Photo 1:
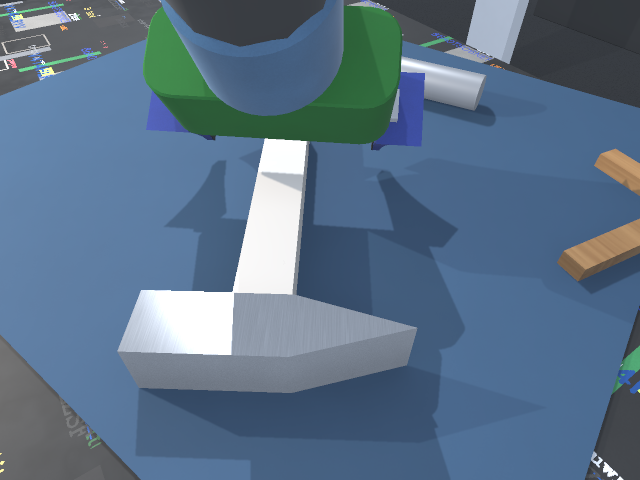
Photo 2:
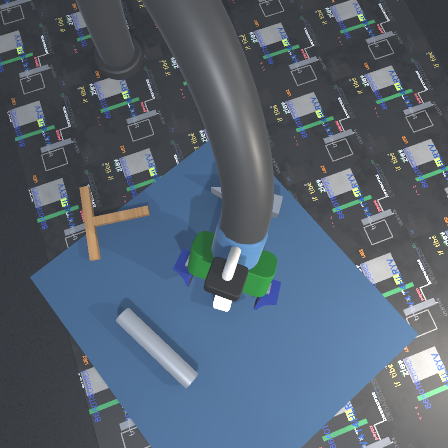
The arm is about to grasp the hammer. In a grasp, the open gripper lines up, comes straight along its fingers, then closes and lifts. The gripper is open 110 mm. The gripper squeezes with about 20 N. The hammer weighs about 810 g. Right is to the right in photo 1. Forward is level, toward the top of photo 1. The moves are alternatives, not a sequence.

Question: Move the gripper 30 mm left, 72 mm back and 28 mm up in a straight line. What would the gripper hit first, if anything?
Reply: Nothing

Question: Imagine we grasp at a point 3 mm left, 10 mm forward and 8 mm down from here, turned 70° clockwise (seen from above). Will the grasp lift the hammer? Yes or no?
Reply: No
